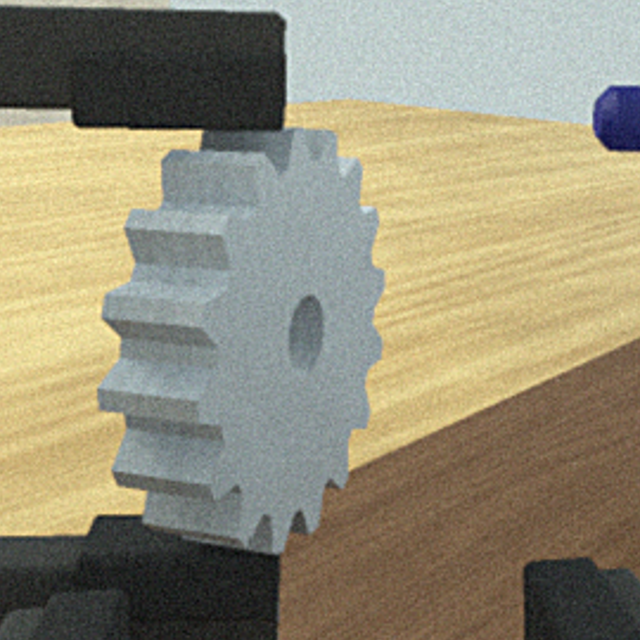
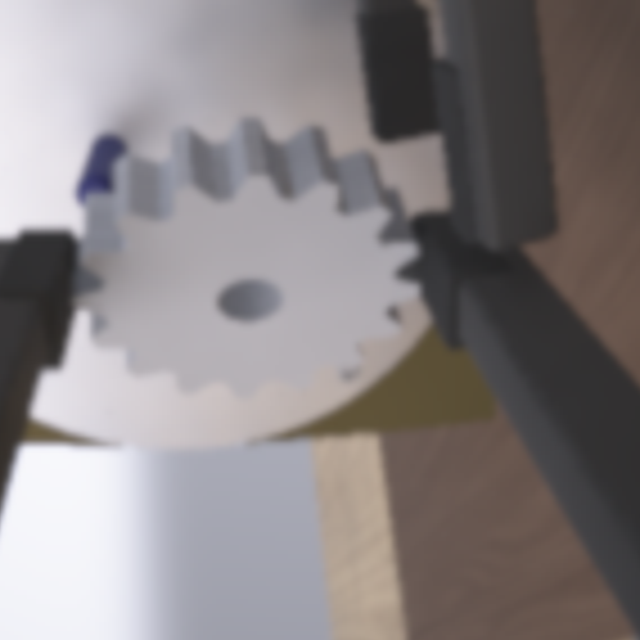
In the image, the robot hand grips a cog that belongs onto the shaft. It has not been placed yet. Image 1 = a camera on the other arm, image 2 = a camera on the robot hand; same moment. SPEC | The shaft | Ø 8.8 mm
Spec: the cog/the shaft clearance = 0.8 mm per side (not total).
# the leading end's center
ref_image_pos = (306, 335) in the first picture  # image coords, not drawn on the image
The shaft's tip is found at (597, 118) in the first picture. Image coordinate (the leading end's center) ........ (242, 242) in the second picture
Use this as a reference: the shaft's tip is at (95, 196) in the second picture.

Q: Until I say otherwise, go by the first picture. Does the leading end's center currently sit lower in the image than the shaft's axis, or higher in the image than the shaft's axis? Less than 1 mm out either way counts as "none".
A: Lower
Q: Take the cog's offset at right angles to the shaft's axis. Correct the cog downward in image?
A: No
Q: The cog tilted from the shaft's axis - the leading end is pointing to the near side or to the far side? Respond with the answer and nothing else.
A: Near side
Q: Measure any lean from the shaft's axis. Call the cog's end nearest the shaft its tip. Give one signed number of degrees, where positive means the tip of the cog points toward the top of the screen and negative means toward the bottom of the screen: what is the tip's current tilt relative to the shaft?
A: -3
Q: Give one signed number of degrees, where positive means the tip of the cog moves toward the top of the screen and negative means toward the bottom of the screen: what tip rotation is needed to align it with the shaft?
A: 3
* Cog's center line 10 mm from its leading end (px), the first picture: (237, 328)
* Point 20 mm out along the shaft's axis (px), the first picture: (445, 116)
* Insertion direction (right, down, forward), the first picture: [1.00, 0.01, 0.09]
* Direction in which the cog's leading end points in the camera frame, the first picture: [0.94, 0.04, -0.34]
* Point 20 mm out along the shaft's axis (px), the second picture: (84, 231)
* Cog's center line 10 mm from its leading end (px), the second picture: (248, 287)
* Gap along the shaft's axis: 37.6 mm
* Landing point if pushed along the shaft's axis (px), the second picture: (234, 173)
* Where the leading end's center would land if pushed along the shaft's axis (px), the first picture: (594, 335)
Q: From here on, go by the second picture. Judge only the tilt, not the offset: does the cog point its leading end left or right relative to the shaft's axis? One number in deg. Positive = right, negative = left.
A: -5
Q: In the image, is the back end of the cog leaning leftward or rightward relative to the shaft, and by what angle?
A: Rightward, 5°
